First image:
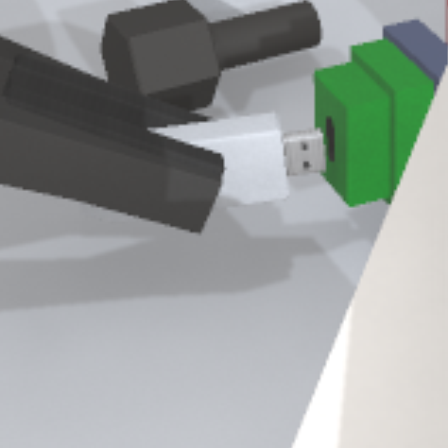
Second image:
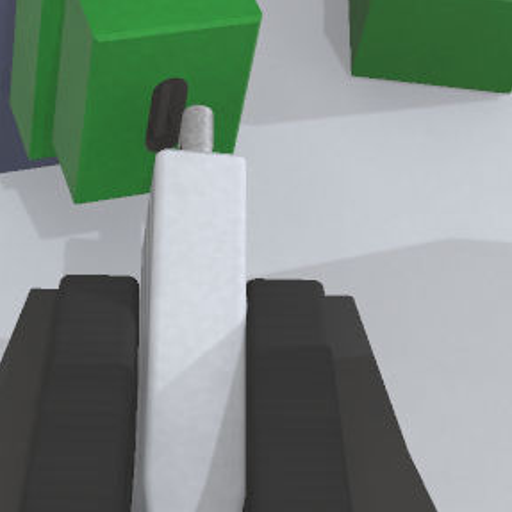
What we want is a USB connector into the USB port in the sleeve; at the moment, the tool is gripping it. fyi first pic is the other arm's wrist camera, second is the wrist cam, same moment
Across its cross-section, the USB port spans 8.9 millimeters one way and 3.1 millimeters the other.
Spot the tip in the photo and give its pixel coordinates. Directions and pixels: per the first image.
(324, 149)
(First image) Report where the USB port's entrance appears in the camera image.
(330, 139)
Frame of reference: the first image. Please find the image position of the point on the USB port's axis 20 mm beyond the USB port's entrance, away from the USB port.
(222, 166)
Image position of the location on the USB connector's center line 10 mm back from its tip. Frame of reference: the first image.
(266, 157)
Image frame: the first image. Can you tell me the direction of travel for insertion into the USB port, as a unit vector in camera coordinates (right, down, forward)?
[0.89, -0.19, 0.42]
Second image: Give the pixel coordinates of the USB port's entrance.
(166, 116)
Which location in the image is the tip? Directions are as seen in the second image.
(194, 134)
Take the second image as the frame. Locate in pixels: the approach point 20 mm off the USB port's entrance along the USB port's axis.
(242, 299)
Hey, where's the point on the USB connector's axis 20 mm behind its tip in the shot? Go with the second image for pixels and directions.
(189, 336)
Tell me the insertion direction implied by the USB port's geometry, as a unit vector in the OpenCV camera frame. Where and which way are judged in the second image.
[-0.29, -0.73, 0.61]
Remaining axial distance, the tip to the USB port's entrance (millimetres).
2 mm
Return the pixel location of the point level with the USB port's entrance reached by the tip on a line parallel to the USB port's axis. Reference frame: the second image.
(186, 117)
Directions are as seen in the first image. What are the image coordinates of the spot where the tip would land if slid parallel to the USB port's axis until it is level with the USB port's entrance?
(335, 146)
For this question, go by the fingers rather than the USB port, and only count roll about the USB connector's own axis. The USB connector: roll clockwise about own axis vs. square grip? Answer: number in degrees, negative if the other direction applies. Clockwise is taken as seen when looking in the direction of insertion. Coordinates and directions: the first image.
+5
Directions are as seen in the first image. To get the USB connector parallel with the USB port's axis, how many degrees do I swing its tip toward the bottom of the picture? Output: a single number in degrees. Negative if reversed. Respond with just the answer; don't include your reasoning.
-6
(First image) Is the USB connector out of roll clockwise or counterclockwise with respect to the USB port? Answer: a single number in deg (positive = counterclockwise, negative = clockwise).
+2
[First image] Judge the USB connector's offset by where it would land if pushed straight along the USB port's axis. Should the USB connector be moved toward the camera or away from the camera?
away from the camera
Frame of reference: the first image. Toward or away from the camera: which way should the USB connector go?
Away from the camera
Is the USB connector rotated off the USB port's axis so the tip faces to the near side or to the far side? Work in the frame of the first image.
near side
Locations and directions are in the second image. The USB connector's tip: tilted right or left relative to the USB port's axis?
right
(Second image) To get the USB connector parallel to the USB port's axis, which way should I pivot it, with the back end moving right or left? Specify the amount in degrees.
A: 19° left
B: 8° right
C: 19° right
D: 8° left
C
